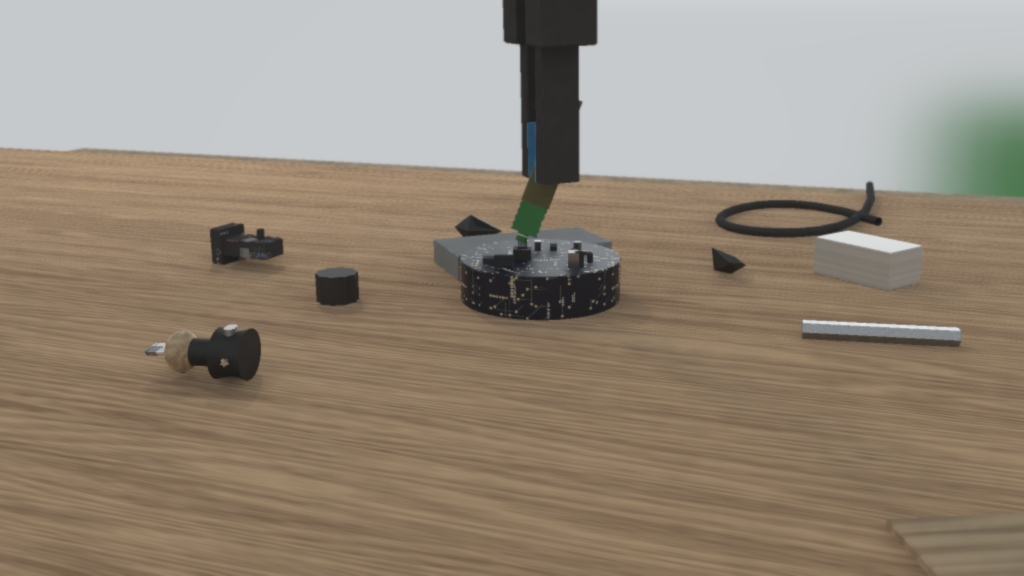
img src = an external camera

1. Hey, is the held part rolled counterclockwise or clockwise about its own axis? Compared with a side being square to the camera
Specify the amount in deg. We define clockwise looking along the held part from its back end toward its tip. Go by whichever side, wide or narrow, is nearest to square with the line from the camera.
Unclear from this view: probably between 10 deg clockwise and 33 deg counterclockwise. I'd look again from closer, or from another side.
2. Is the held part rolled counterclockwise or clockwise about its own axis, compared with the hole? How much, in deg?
Unclear from this view: somewhere between 11 deg clockwise and 31 deg counterclockwise. A closer look or another angle would help.
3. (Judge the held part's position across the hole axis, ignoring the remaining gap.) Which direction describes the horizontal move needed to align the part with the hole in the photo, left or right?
Right
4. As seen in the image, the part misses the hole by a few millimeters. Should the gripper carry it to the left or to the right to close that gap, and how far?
To the right, 1.0 mm
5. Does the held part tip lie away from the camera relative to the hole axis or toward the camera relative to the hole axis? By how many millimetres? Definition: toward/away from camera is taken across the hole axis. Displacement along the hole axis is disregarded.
Can't tell exactly from this view: probably between 0.0 mm and 10.0 mm away. A closer look or another angle would help.
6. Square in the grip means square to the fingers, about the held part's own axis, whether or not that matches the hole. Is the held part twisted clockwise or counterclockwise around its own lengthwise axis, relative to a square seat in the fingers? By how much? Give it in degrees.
Hard to tell from this view: somewhere between 64 deg clockwise and 21 deg clockwise. I'd look again from closer, or from another side.
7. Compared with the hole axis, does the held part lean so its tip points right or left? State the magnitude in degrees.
21 deg left
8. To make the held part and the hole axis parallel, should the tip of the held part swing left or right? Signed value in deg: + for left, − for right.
-21
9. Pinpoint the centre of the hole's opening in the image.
(522, 247)
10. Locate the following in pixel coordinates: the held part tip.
(520, 241)
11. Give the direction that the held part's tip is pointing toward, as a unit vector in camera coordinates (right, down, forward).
[-0.36, 0.92, 0.13]
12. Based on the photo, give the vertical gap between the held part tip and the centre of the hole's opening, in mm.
3.3
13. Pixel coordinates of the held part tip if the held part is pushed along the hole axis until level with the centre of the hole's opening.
(520, 247)
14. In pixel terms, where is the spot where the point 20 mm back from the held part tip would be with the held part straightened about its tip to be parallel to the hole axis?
(520, 205)
